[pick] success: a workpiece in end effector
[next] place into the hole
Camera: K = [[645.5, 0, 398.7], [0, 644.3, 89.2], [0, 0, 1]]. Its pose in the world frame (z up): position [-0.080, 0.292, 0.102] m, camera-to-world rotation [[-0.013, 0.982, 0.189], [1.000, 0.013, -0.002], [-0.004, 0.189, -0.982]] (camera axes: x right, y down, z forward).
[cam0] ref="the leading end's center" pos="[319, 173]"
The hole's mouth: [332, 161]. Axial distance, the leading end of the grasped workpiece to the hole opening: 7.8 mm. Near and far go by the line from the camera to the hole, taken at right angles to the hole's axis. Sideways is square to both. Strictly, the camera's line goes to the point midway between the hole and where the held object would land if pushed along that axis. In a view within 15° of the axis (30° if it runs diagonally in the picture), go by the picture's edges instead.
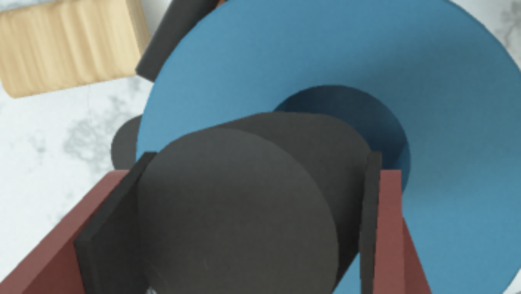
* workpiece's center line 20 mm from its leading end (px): [275, 206]
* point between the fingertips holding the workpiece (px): [267, 199]
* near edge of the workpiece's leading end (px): [338, 119]
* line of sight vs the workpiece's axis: 28 deg
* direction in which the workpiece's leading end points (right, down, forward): [0.26, -0.16, 0.95]
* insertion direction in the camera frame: [0.00, -0.17, 0.99]
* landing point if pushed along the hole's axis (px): [323, 162]
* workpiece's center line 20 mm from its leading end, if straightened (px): [304, 208]

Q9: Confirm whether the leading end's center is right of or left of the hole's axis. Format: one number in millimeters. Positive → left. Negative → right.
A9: +2

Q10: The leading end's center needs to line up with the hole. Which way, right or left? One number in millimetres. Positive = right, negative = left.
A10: +2

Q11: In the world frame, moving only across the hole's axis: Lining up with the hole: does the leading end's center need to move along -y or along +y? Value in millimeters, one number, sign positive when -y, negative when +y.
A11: -2

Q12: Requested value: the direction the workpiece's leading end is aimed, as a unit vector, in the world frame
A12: [0.02, 0.26, -0.97]

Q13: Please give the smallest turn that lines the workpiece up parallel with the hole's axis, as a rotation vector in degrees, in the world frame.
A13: [-15, 0, 0]

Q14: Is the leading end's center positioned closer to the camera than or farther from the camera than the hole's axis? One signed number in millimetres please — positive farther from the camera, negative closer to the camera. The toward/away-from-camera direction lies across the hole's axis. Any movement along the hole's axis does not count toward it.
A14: +1

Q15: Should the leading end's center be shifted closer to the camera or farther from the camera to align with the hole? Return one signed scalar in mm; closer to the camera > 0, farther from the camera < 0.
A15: +1

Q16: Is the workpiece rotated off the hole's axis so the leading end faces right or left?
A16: right

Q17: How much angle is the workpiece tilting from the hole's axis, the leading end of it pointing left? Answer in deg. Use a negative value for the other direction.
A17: -14
